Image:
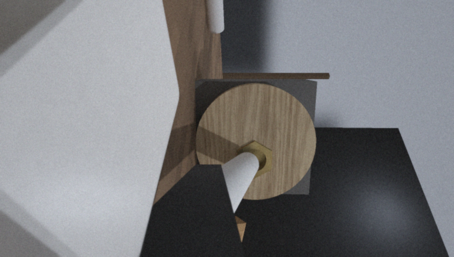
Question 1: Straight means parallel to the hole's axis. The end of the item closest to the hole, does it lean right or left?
It leans right.
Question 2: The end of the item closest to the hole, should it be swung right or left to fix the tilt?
It should be swung left.
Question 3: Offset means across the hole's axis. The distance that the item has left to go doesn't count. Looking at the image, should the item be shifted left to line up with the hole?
No
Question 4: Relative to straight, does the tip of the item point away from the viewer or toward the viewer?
away
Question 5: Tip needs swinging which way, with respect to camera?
Toward the camera.
